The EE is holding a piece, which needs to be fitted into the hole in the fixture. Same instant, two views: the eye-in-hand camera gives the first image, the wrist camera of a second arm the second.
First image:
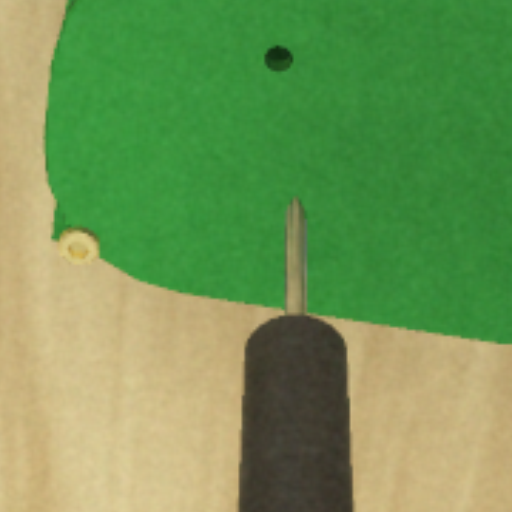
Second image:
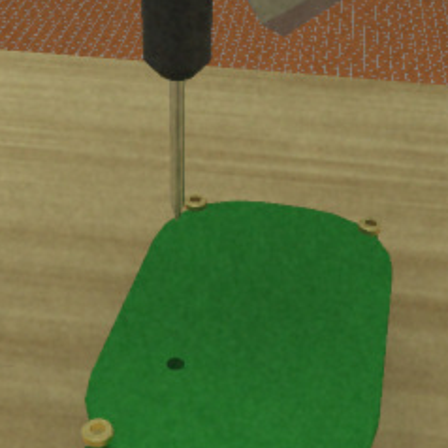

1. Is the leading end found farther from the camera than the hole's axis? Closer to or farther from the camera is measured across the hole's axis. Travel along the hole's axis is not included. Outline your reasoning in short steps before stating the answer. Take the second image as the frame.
The second image: leading end at (177, 221), hole at (175, 363)
The first image: leading end at (295, 196), hole at (278, 59)
Let g be the gap along the axis, d the offset away from the second image's camera, and s the offset to the right in the second image
s ≈ 0.3 mm
In the second image it looks 20.7 mm out along the axis: 0.75 g + 0.66 d = 20.7
In the first image it looks 1.8 mm across the axis (right is positive): 1.0 d + 0.05 s = 1.8
Solving: g = 26.0 mm, d = 1.8 mm
Final answer: Yes
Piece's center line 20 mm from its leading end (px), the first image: (295, 329)
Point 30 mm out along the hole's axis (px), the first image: (276, 218)
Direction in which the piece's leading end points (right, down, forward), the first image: [0.00, -0.67, 0.74]
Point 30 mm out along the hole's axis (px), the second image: (175, 203)
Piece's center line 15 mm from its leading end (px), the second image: (177, 121)
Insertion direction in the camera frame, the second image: [-0.03, 0.70, 0.72]
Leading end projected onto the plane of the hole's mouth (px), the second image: (177, 356)
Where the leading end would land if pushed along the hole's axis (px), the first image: (295, 61)
